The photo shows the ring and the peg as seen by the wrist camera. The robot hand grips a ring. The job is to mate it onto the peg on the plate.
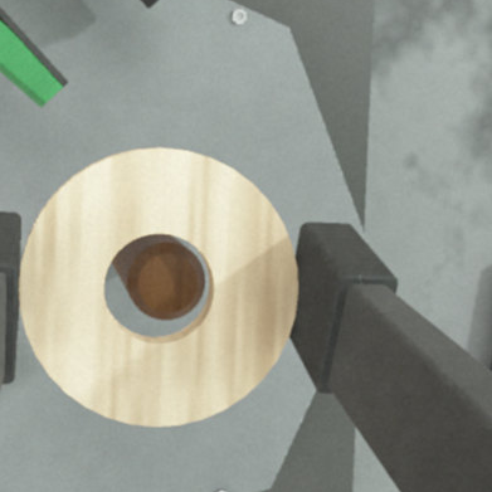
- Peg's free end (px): x=168, y=283
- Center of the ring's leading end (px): x=155, y=283
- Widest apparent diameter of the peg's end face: 60 px
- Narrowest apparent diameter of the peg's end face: 59 px
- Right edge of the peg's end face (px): x=197, y=283
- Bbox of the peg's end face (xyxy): [138, 253, 197, 312]
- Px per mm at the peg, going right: 4.9
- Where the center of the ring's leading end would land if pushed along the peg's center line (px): x=154, y=282

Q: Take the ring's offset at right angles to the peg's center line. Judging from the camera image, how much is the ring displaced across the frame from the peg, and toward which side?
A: 2.7 mm toward the left

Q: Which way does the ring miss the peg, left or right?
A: left

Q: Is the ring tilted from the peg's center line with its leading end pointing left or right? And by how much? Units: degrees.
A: 0°

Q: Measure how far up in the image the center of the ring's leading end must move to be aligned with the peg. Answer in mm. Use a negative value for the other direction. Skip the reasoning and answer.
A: -0.2

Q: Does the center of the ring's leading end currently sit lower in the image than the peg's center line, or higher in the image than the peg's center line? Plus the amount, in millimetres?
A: 0.2 mm higher
